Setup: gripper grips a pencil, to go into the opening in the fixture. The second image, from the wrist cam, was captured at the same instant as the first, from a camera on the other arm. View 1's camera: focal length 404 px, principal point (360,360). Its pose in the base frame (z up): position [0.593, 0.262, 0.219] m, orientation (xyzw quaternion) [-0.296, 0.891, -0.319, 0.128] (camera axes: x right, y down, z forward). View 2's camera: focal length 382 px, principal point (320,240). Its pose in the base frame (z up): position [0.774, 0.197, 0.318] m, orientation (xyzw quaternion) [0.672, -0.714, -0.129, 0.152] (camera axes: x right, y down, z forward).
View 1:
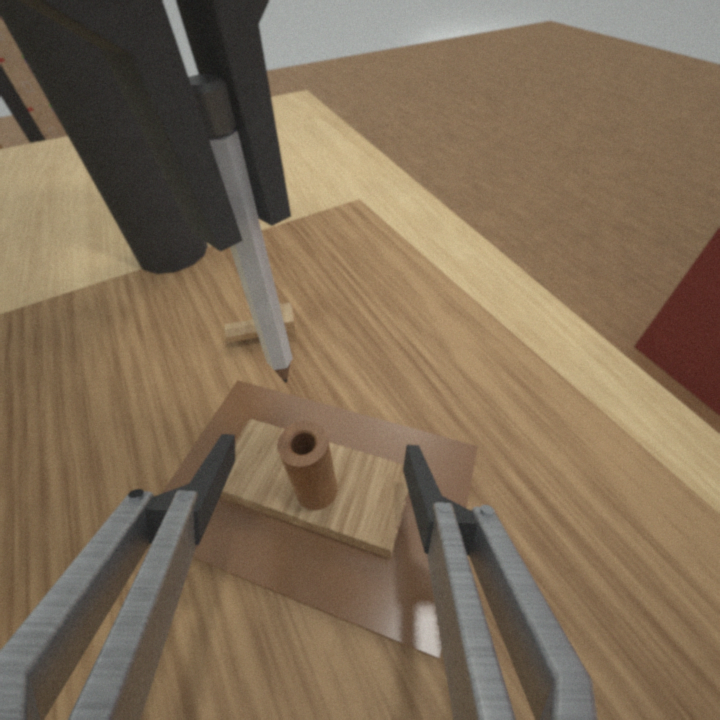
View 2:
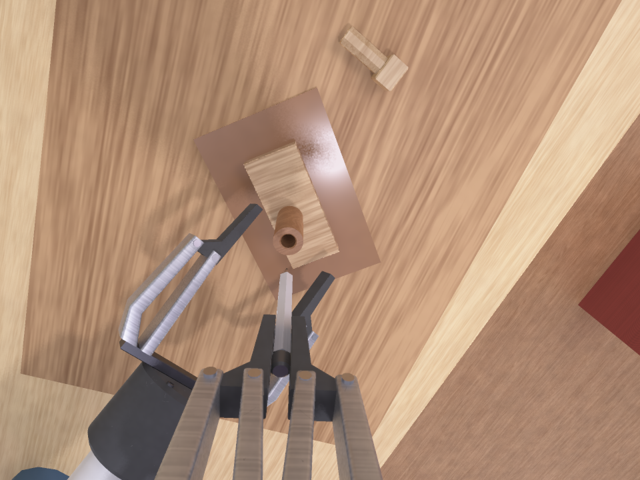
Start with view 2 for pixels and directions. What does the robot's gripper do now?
It's lined up and straight, so slide it straight in.
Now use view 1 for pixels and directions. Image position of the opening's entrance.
(302,442)
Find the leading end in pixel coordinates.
(285,381)
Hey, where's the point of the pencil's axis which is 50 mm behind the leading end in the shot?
(251,260)
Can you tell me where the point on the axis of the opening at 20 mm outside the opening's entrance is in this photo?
(294,417)
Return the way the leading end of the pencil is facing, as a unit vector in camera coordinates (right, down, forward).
[0.03, 0.65, 0.76]
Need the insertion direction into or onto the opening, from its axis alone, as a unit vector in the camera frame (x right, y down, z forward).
[0.04, 0.64, 0.76]
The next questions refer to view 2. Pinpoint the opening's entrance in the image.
(288,241)
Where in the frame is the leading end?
(286,268)
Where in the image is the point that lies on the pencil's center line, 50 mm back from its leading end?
(283,315)
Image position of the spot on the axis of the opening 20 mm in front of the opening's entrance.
(287,253)
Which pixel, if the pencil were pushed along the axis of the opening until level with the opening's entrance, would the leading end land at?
(288,241)
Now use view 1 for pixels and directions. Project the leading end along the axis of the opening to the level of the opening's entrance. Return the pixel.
(303,442)
